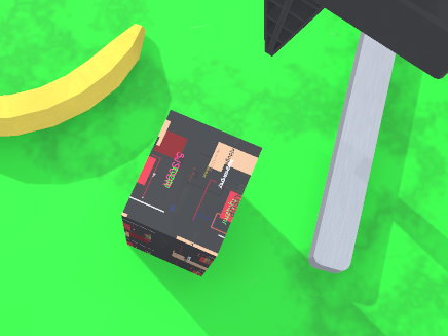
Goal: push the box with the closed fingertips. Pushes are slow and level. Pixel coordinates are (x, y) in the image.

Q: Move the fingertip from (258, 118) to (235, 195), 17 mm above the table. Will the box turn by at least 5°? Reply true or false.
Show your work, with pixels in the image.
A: In the image, it goes mostly down.
The center of mass is at (187, 201). Projected to the push's height, it's at (184, 210).
The push's line passes right of the center of mass.
Pushing down, right of the center of mass, turns it clockwise.
Answer: true
